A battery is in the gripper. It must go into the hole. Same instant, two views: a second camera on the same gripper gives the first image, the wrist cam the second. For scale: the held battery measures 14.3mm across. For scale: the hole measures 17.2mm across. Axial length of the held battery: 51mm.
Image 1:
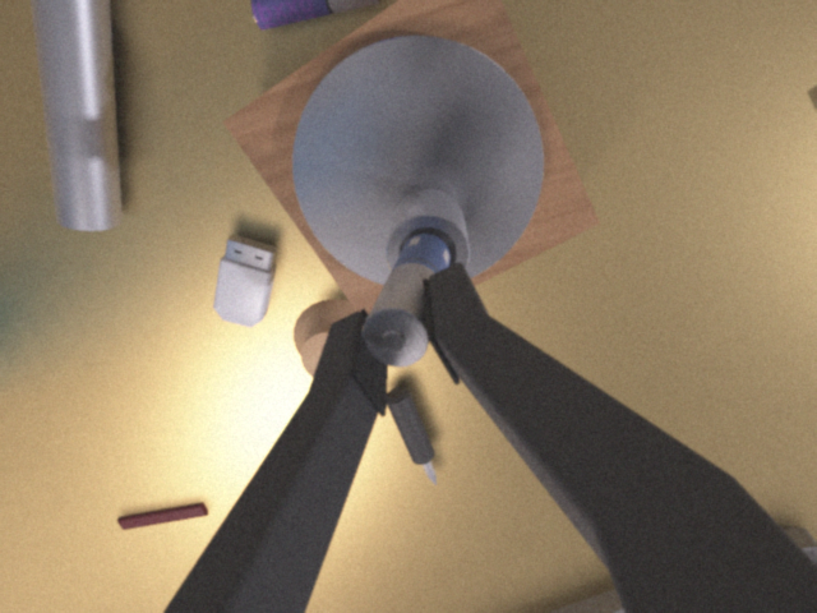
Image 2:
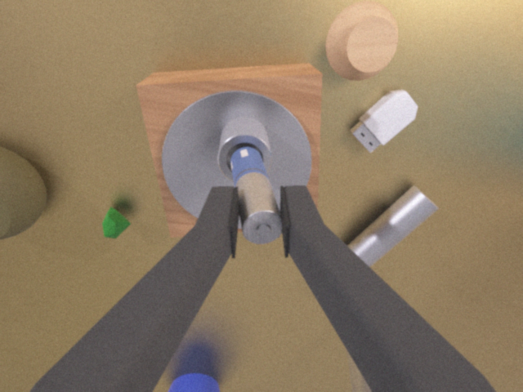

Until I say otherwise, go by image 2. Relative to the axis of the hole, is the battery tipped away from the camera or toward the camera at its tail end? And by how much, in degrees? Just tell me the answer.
4° away

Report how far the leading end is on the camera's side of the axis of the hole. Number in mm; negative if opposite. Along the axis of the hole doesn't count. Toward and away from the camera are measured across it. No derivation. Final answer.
-0.1

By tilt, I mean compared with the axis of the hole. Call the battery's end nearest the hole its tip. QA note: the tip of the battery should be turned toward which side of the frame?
Right

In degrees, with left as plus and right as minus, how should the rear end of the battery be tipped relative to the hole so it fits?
+6°
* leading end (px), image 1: (425, 256)
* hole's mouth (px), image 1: (427, 254)
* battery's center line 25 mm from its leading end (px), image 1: (412, 291)
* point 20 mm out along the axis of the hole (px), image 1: (427, 282)
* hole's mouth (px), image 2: (244, 160)
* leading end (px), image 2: (246, 161)
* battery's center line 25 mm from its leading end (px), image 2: (253, 189)
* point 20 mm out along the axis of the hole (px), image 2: (245, 179)
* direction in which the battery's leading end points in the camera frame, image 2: [-0.16, -0.54, 0.83]
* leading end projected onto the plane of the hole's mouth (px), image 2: (246, 160)
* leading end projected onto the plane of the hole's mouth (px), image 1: (425, 255)

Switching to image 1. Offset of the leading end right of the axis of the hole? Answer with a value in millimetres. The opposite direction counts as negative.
-0.5

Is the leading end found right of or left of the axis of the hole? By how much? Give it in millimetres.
0.5 mm left
